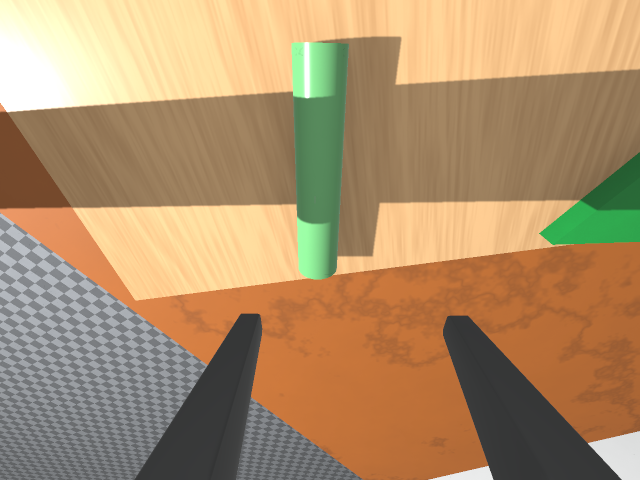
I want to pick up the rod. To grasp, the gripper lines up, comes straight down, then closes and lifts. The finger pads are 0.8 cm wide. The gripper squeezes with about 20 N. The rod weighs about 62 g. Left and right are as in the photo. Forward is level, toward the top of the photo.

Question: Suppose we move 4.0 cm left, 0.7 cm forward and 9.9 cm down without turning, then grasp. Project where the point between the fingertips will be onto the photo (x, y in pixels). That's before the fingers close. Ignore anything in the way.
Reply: (268, 181)

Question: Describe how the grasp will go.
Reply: A finger hits the rod on the way in.
